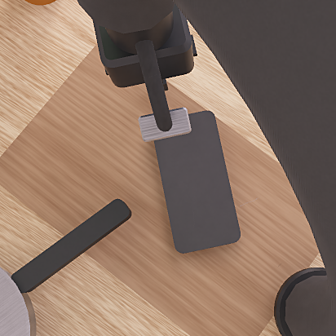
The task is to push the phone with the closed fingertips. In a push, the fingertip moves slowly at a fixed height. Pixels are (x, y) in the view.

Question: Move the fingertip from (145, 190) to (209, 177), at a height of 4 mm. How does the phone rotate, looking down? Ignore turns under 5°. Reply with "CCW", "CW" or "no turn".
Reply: no turn
